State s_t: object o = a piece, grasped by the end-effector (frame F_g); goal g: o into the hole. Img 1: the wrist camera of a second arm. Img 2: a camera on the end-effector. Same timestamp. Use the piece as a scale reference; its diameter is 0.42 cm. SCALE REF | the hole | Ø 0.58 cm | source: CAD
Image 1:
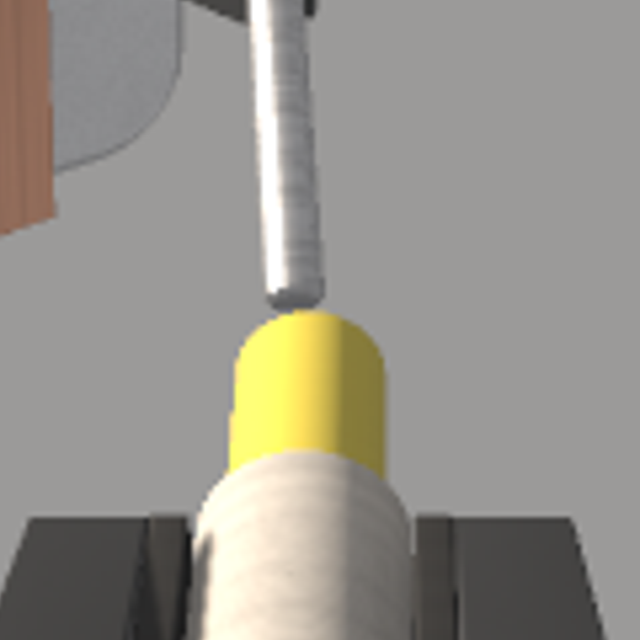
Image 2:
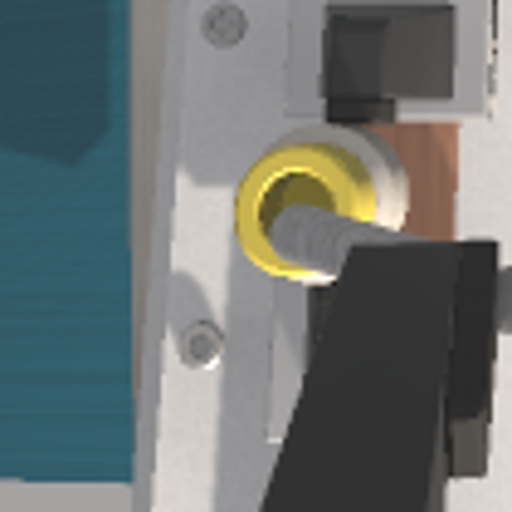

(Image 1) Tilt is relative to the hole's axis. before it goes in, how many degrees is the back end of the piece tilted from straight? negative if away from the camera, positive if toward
+33°
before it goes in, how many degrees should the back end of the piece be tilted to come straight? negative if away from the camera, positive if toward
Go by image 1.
-33°
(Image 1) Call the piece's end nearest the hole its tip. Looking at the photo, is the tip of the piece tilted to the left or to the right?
To the right.
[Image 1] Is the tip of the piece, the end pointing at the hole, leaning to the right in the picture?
Yes
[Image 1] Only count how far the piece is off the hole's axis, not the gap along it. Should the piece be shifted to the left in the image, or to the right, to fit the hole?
It should be shifted to the right.
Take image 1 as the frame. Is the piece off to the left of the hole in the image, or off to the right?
It's off to the left.
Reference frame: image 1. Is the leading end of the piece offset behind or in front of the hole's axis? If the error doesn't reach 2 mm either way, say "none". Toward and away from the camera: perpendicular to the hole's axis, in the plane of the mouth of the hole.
none
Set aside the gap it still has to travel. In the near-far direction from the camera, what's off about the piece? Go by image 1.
It's too near the camera.
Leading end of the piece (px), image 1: (295, 303)
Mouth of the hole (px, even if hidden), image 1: (311, 370)
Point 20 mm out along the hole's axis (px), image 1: (318, 204)
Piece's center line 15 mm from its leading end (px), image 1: (282, 106)
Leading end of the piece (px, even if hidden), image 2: (293, 232)
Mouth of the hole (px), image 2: (295, 210)
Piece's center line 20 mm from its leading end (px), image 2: (424, 272)
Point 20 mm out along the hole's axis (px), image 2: (260, 221)
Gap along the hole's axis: 6.5 mm
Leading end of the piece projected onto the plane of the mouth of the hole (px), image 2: (304, 228)
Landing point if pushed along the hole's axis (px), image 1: (291, 360)
